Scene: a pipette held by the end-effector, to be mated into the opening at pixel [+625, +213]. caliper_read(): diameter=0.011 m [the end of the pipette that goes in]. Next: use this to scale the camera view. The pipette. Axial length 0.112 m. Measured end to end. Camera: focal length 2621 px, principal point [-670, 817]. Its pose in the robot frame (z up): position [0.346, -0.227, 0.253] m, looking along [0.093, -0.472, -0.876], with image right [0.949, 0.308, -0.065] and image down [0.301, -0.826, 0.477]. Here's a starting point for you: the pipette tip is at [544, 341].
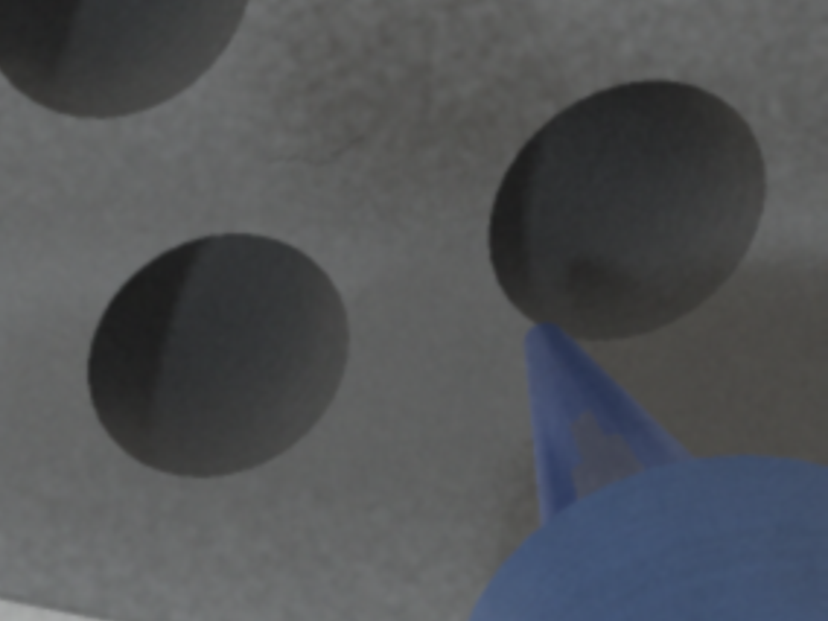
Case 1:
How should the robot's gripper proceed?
Tilt the pipette's back end 11° right, pivoting on its tip. Move the pipette 9.8 mm right and 2.8 mm up in the image. Then slide it straight in.
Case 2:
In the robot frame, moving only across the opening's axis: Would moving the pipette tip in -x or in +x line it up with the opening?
+x
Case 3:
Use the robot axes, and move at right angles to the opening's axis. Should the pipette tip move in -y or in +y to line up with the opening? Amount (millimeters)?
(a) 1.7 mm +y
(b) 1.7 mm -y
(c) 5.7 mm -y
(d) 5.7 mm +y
d
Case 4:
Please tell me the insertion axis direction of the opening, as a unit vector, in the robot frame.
[0.00, 0.00, -1.00]
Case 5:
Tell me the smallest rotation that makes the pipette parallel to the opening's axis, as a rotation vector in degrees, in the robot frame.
[-2, 11, 0]
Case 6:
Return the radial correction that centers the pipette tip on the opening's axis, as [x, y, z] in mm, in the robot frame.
[8.4, 5.7, 0.0]
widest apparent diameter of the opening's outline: 297 px
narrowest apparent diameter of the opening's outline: 237 px
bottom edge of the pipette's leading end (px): [540, 360]
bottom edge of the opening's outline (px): [595, 340]
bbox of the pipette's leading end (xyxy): [523, 322, 565, 360]
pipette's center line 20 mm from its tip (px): [598, 454]
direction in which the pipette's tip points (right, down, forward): [0.26, -0.44, 0.86]
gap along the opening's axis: 16.7 mm
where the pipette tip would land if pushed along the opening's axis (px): [452, 256]
